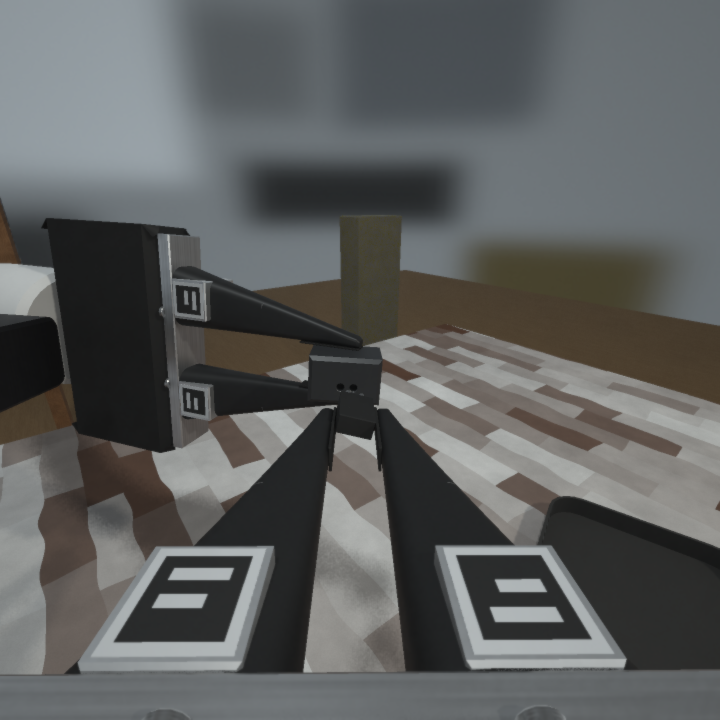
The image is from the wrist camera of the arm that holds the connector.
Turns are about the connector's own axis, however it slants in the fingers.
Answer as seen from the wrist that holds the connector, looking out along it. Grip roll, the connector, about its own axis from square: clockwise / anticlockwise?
Clockwise
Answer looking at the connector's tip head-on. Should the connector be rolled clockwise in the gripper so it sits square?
Yes
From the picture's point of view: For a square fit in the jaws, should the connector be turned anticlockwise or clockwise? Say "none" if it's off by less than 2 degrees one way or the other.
Anticlockwise
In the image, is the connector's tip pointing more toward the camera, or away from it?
Away
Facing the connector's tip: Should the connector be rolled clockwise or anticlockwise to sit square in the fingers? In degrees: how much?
Clockwise, 14 degrees
